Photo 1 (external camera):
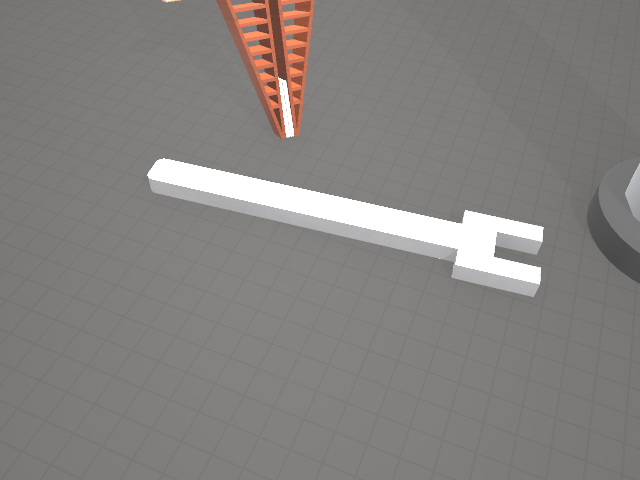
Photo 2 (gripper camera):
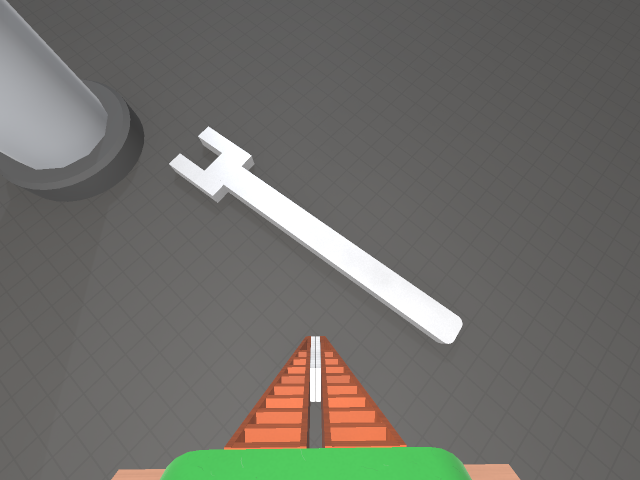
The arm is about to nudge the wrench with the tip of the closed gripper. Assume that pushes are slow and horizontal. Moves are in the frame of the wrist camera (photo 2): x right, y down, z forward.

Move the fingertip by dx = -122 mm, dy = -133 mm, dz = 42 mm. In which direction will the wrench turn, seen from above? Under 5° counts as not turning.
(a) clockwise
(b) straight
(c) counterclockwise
b

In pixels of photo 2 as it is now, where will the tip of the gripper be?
[146, 142]
